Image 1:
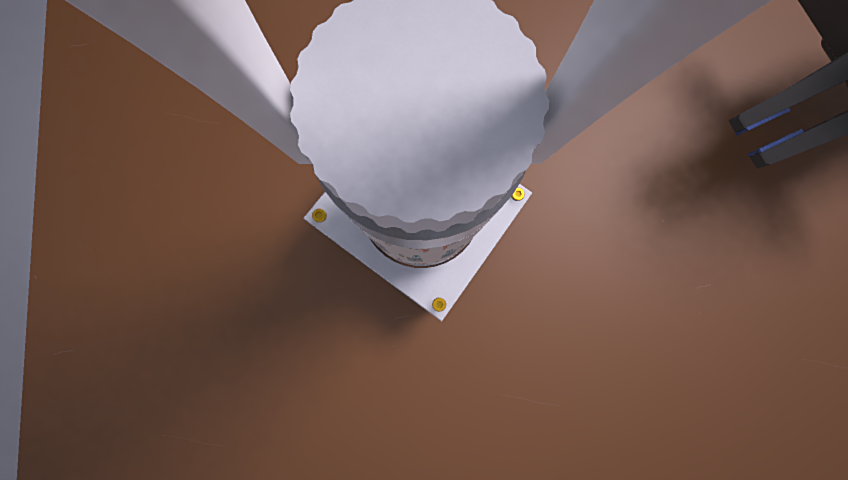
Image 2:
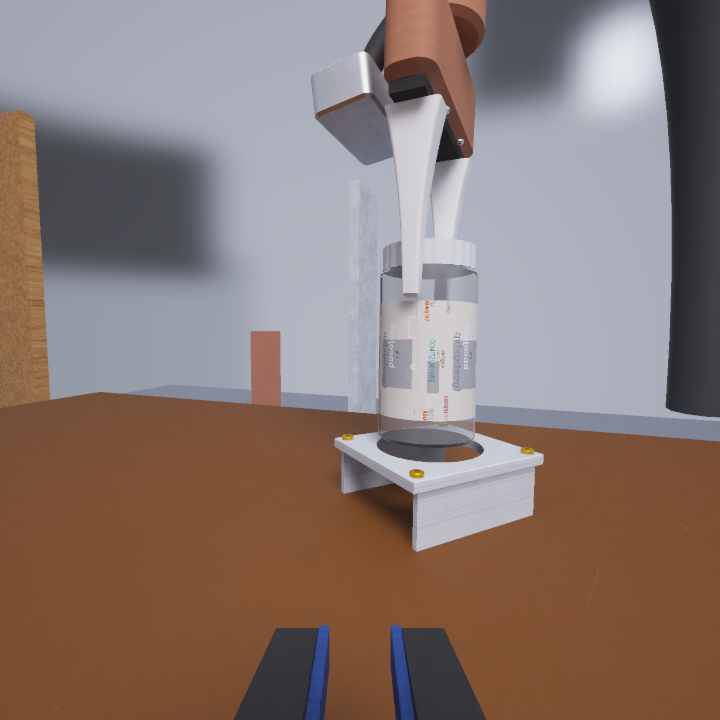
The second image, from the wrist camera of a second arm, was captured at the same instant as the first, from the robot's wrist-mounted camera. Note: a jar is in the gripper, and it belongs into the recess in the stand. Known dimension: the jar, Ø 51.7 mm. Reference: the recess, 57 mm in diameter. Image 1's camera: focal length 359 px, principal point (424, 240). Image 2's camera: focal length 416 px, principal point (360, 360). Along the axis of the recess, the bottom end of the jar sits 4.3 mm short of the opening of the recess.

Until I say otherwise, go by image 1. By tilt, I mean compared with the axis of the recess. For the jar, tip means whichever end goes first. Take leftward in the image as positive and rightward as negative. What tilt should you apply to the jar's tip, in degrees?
3°
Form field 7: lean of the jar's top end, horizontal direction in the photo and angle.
Left, 3°
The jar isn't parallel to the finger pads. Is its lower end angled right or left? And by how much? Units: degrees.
0 degrees
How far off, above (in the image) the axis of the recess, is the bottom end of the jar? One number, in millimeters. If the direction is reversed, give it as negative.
-2
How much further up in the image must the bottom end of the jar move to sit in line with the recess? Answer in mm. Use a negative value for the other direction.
2
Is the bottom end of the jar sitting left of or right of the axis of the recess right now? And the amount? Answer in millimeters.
0 mm
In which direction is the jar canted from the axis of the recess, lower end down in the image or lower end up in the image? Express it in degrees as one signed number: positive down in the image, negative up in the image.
-1
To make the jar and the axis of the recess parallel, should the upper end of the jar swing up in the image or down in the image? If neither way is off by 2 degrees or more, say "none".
none
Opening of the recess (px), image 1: (421, 208)
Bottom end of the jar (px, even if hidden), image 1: (421, 211)
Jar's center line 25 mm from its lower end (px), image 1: (421, 197)
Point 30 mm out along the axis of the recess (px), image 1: (424, 190)
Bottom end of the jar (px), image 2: (425, 437)
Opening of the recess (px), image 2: (429, 445)
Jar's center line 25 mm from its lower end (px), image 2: (426, 391)
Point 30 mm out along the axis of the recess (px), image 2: (430, 390)
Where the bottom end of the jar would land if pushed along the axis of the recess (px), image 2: (425, 444)
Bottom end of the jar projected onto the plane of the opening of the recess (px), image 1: (421, 213)
